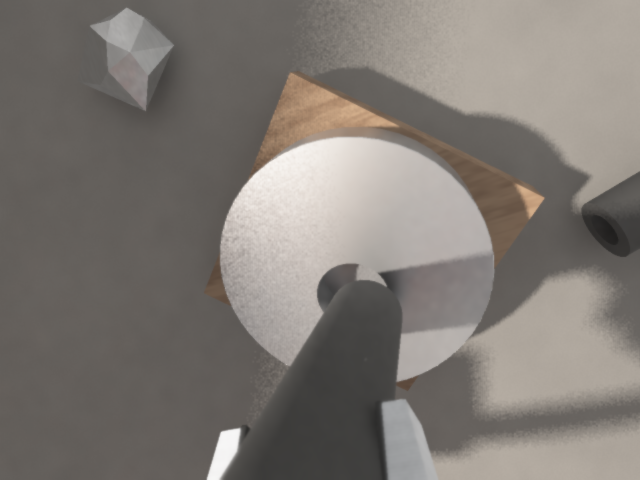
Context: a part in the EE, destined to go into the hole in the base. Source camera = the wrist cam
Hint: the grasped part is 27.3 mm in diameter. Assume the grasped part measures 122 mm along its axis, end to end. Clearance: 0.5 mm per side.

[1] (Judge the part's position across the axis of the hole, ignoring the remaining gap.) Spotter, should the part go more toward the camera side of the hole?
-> Yes
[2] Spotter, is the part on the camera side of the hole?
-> No
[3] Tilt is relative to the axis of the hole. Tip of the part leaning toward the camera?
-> No
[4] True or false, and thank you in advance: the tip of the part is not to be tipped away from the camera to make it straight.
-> True
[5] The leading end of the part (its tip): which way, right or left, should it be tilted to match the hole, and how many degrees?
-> Left, 4°
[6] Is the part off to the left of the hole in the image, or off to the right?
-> It's off to the right.
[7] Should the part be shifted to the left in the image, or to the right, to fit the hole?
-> It should be shifted to the left.
